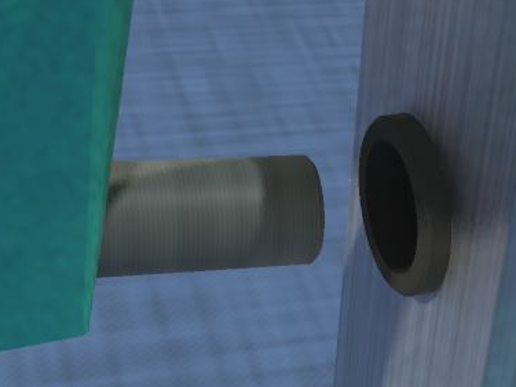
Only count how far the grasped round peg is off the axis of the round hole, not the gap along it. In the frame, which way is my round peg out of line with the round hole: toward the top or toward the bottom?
top
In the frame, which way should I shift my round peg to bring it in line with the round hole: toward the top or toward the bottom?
bottom
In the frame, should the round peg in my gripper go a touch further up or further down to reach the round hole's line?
down
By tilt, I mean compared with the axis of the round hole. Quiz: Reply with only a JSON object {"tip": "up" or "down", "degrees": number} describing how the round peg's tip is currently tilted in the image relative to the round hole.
{"tip": "down", "degrees": 5}
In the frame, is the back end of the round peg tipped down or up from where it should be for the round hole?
up
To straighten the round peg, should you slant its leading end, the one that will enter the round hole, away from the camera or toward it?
away
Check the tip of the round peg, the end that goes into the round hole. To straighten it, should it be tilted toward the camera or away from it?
Away from it
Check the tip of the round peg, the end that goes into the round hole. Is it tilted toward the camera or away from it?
Toward the camera
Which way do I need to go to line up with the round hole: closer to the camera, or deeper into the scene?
Closer to the camera.
